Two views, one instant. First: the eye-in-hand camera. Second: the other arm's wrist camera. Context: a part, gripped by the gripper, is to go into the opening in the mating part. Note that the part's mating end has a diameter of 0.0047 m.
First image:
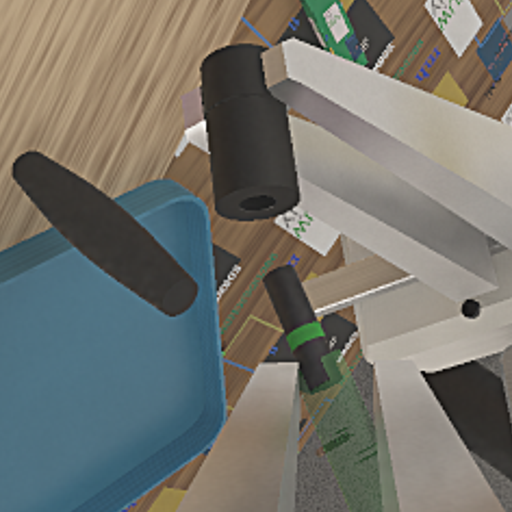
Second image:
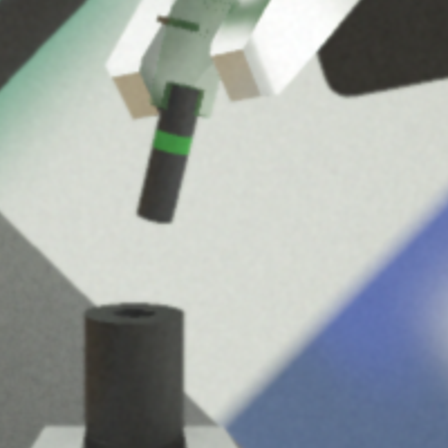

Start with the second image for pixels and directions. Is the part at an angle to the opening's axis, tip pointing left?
yes
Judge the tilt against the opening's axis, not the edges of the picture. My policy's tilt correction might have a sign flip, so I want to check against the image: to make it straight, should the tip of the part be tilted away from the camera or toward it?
The tip should be tilted toward the camera.
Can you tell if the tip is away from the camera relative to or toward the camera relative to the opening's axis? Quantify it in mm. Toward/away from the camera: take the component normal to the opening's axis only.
away, 0.9 mm
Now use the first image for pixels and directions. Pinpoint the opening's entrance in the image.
(258,203)
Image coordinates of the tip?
(278,273)
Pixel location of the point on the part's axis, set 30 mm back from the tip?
(370,487)
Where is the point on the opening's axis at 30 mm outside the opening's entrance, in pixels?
(286,415)
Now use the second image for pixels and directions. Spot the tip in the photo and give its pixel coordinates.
(154,218)
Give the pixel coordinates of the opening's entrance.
(134,312)
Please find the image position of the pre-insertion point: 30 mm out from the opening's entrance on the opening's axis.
(134,65)
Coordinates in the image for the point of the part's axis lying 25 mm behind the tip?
(202,13)
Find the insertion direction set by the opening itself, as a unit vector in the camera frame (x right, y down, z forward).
[0.00, 0.99, 0.11]
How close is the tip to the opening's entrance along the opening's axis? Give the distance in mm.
11.5 mm
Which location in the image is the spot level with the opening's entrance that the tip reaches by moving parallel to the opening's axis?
(153,311)
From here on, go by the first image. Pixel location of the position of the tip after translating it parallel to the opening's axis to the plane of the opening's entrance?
(267,196)
